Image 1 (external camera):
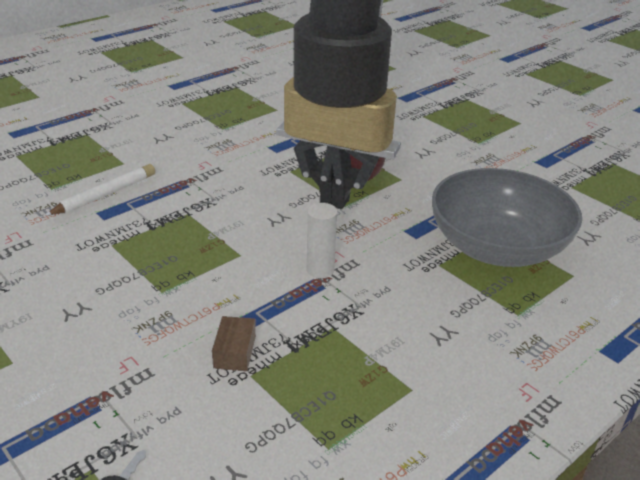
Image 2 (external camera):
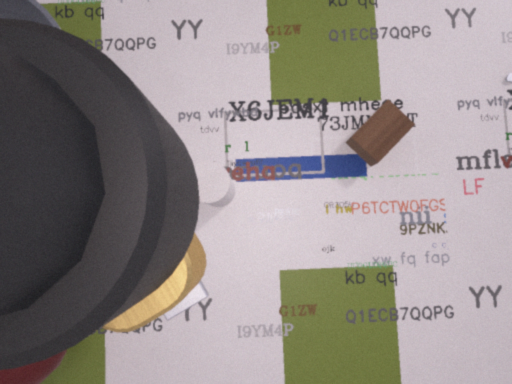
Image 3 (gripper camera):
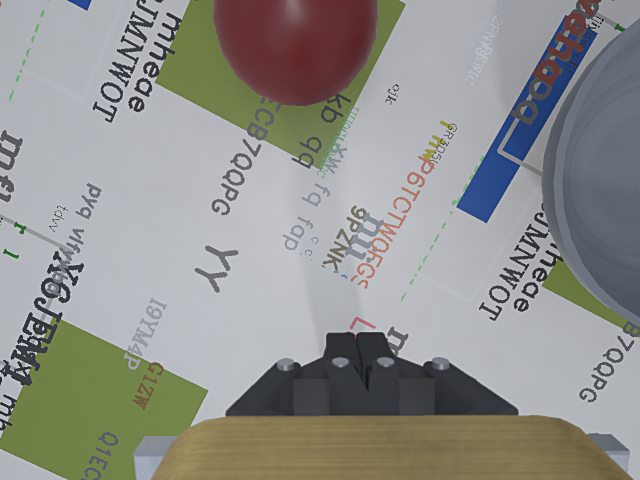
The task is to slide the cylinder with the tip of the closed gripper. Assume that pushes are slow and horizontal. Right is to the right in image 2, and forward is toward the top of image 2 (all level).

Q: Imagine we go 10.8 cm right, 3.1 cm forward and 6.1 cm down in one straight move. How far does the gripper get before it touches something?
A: About 1.2 cm
